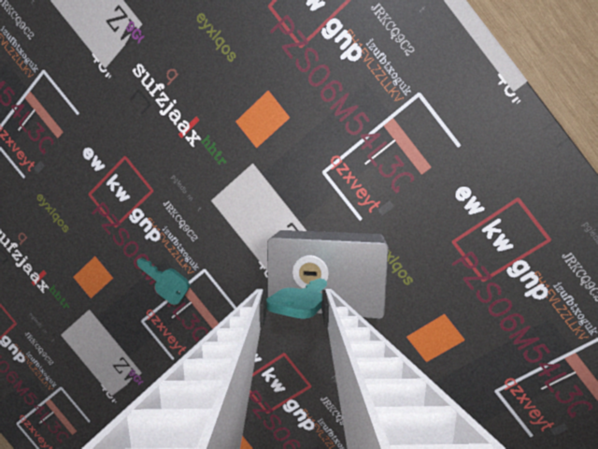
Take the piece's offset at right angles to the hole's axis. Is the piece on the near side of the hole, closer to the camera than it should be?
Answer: Yes
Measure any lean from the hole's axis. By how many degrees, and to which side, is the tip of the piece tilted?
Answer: 14.7° to the right
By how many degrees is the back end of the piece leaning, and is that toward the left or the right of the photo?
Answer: 14.7°, toward the left.
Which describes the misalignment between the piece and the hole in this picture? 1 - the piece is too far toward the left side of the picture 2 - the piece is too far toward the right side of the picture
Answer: 2
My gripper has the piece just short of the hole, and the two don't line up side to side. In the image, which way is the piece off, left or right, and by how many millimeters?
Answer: Right, 8.0 mm
